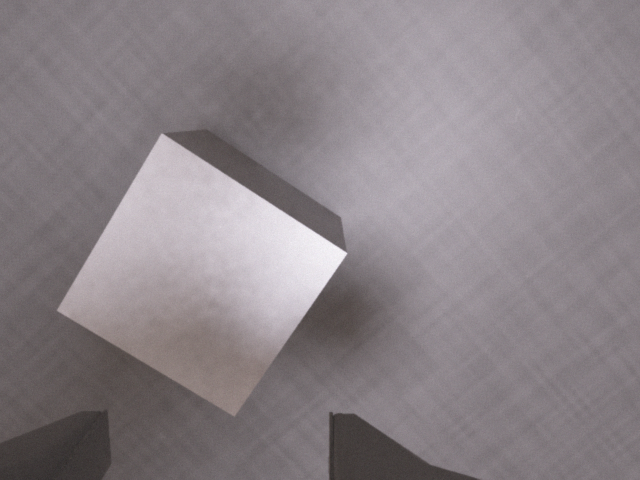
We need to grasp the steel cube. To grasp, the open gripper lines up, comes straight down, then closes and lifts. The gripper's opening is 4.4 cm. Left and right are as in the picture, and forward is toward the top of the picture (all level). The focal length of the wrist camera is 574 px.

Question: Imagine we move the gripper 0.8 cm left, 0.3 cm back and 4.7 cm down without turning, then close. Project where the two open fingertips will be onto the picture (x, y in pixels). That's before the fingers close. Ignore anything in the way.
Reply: (143, 357) and (299, 358)

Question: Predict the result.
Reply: It slips out as the fingers close.

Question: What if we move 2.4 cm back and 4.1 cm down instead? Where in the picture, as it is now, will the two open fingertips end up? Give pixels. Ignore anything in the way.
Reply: (169, 434) and (327, 436)
